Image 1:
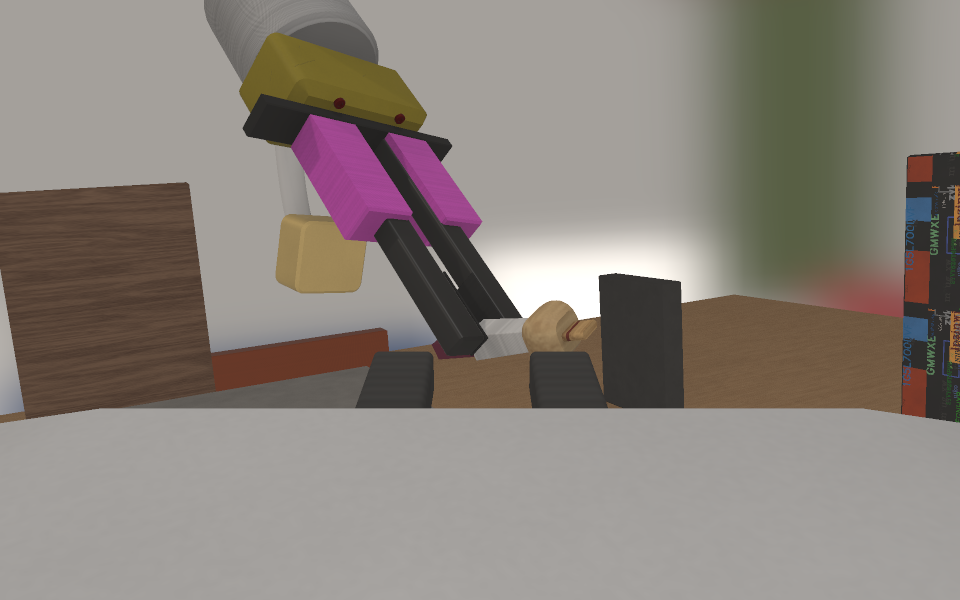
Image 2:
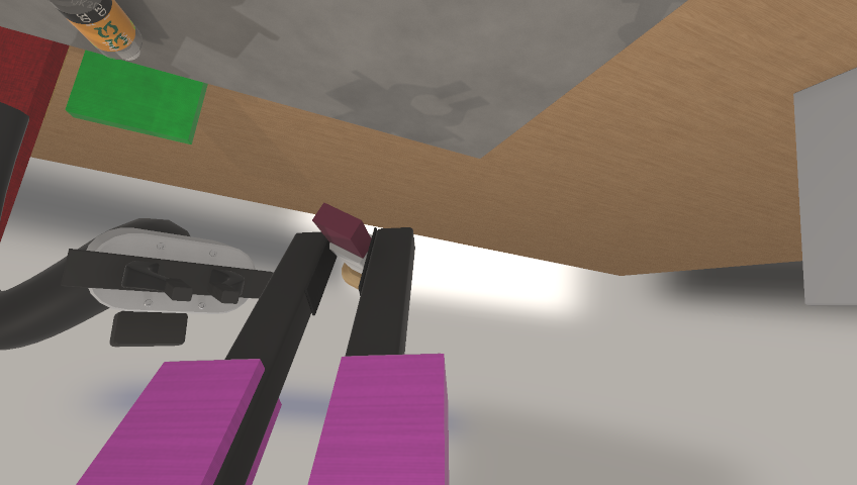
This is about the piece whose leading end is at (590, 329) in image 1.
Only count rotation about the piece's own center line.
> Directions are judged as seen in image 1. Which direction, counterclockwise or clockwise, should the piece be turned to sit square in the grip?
Clockwise
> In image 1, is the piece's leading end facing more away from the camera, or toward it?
Toward
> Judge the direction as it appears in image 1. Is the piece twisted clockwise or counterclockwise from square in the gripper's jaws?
Counterclockwise
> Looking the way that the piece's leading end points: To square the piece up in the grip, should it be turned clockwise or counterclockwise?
Counterclockwise
